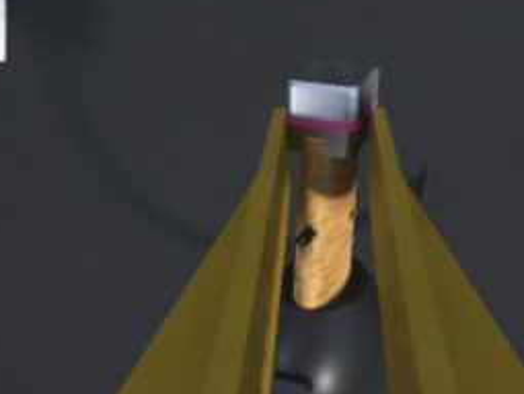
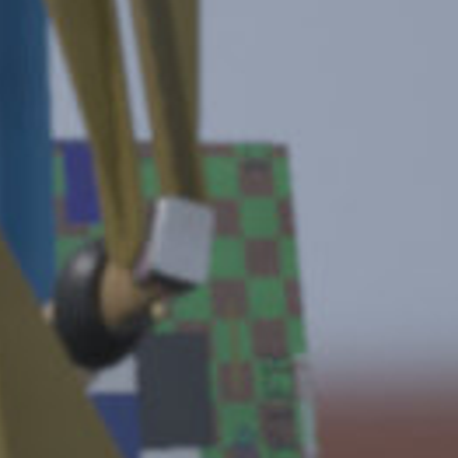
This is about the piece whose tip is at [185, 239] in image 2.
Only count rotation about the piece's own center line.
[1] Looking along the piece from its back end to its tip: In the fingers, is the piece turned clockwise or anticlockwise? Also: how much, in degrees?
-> Anticlockwise, 16°
